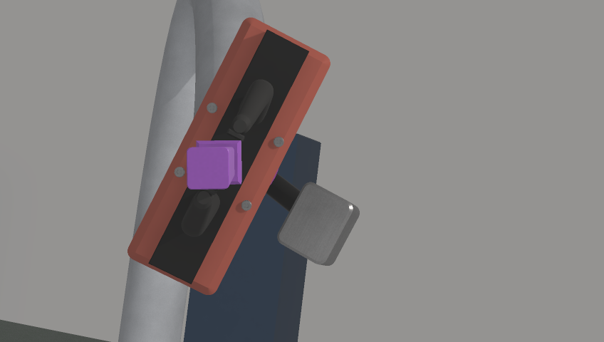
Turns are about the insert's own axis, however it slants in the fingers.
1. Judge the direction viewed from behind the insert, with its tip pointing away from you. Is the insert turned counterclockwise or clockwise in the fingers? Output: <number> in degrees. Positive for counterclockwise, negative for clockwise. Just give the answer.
-28
